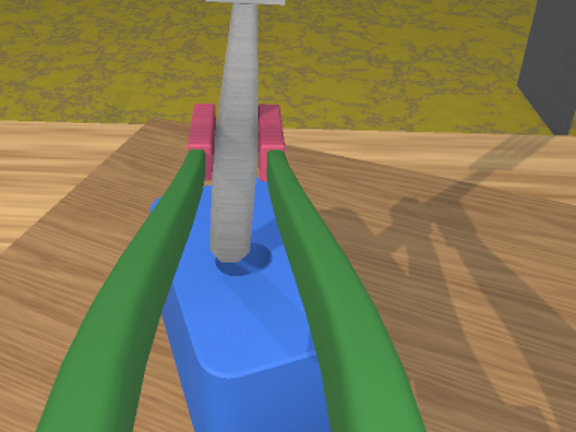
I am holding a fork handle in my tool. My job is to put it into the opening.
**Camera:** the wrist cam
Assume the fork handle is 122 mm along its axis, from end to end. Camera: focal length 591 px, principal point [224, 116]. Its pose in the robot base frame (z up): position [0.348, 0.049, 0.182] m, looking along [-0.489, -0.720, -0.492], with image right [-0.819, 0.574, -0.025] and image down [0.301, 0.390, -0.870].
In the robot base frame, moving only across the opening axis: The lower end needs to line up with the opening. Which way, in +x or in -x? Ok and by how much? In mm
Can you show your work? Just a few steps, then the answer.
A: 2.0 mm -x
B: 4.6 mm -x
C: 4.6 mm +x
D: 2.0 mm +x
Move right ≈ 4.6 mm, along [-0.82, 0.58, 0.00]
Move away from the camera ≈ 1.4 mm, along [-0.58, -0.82, 0.00]
x: 4.6 × -0.82 + 1.4 × -0.58 = -4.6 mm
=> B
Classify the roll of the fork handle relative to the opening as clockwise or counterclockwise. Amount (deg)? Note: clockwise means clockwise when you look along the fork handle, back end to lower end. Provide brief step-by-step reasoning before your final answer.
Across its lower end, its midline runs from [217, 256] to [240, 257]
Matched to the opening, that would run from [217, 259] to [240, 254]
So it's rolled about 19° clockwise
=> Clockwise, 19 deg
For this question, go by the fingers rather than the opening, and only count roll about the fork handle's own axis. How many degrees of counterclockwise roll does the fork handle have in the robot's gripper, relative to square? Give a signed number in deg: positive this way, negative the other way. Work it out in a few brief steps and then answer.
Across its lower end, its midline runs from [217, 256] to [240, 257]
Square in the fingers, that would run from [217, 256] to [240, 257]
So it's rolled about 0°
=> 0
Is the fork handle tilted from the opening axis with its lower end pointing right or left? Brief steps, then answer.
Lower end at [229, 257]
50 mm back along its center line: [237, 123]
If it were straight, that would be at [225, 117]
The difference has a component of 12.3 px right
At about 3.74 px/mm, that's 12.3 / 3.74 = 3.3 mm
Its back end leans asin(3.3 / 50) = 4° that way, so its lower end points left
=> Left
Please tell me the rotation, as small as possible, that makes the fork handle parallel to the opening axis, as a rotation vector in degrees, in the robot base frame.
[5, 1, 0]
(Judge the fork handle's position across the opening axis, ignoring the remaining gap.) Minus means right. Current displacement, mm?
4.6 mm
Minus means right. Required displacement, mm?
-4.6 mm
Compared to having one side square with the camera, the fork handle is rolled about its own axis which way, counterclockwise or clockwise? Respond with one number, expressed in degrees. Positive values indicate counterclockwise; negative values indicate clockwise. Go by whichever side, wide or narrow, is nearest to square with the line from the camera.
1
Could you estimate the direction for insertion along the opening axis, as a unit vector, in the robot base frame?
[0.00, 0.00, -1.00]
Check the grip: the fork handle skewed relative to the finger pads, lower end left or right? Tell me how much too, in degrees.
Left, 3 deg
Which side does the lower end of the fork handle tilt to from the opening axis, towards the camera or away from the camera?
Away
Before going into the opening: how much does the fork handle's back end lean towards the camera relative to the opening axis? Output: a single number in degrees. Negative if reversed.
3
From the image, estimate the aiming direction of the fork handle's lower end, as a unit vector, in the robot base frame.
[0.02, -0.09, -1.00]
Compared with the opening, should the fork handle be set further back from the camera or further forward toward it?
Further back
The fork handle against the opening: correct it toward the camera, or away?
away
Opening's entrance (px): [243, 258]
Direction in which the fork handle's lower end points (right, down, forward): [-0.04, 0.84, 0.54]
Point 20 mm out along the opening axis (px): [243, 208]
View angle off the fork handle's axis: 44 deg
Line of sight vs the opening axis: 47 deg
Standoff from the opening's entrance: 2.1 mm
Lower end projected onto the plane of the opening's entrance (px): [229, 262]
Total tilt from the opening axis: 5 deg
